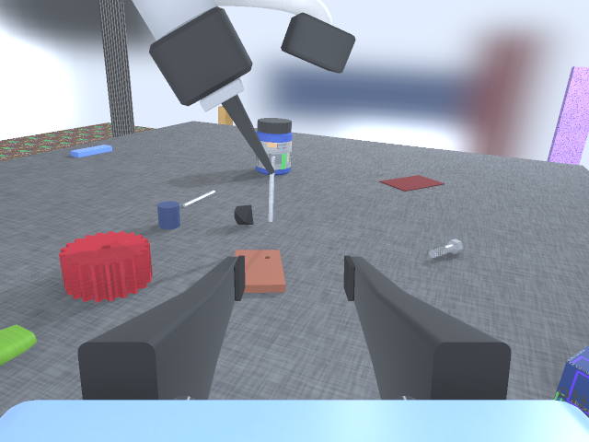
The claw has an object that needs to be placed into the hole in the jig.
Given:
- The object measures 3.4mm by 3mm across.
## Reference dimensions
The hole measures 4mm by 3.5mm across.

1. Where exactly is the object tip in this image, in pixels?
x=270, y=221
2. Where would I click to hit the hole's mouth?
x=267, y=257
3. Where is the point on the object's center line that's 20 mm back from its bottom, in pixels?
x=271, y=195
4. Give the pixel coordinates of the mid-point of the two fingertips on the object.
x=272, y=172
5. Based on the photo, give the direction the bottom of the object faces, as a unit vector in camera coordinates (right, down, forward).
[-0.05, 0.93, 0.37]
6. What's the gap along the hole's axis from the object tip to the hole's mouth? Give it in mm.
13.5 mm
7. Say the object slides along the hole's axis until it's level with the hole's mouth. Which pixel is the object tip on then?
x=270, y=238
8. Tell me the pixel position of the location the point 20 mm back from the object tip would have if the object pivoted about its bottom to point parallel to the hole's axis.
x=271, y=195
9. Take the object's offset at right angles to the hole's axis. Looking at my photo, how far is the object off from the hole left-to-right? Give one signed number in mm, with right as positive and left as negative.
+1.9 mm
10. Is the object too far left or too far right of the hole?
right
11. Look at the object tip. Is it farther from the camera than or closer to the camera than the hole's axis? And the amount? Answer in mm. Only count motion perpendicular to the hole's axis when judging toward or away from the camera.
31.2 mm farther
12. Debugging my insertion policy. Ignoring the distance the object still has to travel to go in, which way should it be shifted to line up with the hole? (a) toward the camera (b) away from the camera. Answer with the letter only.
a
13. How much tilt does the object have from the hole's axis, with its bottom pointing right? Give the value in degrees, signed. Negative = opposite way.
-0.1
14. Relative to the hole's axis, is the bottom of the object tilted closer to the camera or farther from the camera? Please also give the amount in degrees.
0.6 deg farther
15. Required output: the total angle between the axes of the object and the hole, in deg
0.6
